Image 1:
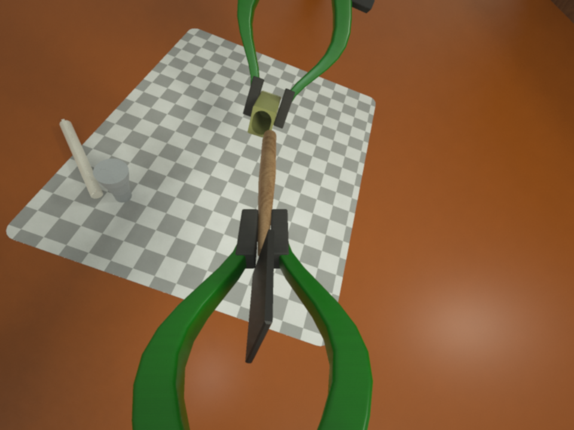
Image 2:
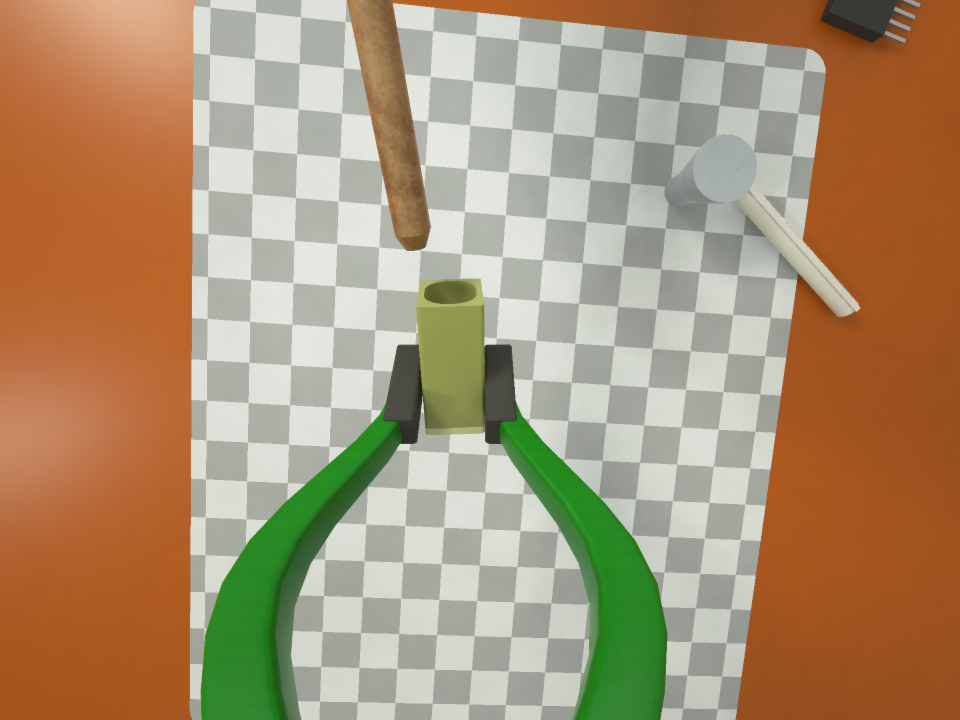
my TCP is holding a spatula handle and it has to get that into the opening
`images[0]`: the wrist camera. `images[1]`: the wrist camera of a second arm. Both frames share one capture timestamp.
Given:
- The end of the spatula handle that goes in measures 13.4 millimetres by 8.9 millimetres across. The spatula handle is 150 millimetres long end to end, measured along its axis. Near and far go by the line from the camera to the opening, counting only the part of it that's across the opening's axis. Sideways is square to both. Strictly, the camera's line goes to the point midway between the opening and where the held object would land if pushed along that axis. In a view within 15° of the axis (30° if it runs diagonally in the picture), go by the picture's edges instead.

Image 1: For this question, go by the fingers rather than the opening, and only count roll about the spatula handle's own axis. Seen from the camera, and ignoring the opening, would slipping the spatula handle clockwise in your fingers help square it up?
No
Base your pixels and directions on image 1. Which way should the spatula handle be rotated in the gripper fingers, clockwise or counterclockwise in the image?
Counterclockwise
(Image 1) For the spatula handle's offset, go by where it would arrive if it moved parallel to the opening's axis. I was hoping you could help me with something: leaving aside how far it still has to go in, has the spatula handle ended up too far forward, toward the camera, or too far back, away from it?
back
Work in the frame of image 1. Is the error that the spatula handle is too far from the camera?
Yes
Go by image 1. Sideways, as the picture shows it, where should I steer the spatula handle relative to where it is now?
Further left
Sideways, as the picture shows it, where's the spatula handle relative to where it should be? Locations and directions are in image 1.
Too far right
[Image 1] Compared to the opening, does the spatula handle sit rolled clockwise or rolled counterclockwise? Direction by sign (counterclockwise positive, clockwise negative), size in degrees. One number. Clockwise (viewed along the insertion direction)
0
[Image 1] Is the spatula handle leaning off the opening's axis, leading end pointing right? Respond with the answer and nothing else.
No
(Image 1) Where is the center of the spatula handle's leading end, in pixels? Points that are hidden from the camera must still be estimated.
[269, 136]
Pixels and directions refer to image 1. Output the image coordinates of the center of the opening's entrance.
[261, 123]
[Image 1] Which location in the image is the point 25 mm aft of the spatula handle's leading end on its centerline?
[268, 153]
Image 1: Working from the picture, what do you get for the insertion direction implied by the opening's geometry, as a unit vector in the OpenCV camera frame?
[0.09, -0.62, 0.78]
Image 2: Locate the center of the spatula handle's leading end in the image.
[416, 246]
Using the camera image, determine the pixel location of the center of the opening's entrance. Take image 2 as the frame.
[450, 291]
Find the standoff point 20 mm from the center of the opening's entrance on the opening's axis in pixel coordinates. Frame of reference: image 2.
[447, 213]
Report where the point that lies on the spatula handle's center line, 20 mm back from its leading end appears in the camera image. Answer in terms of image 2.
[400, 164]
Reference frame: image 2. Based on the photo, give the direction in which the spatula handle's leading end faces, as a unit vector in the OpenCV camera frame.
[0.13, 0.89, 0.44]
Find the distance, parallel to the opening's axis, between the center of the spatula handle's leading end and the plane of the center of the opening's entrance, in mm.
11.4 mm
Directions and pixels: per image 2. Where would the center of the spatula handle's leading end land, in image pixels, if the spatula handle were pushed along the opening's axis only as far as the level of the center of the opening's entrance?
[419, 289]
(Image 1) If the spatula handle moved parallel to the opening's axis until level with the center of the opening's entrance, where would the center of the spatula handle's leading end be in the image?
[271, 129]
